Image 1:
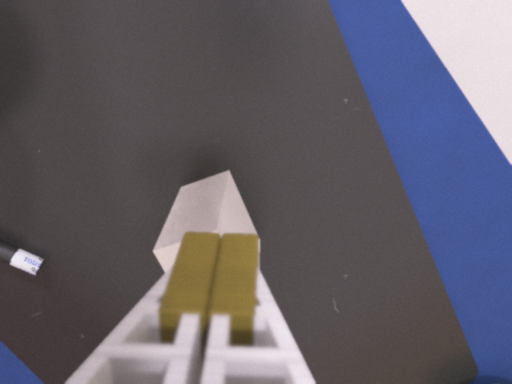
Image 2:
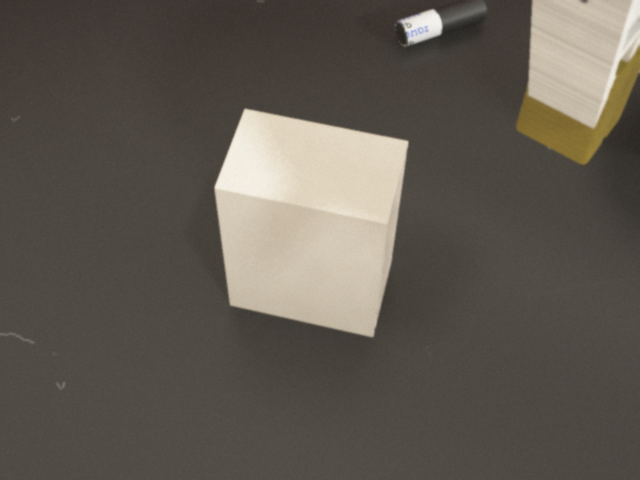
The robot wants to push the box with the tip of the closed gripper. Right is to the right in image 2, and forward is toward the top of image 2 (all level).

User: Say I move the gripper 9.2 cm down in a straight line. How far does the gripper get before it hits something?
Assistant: All the way
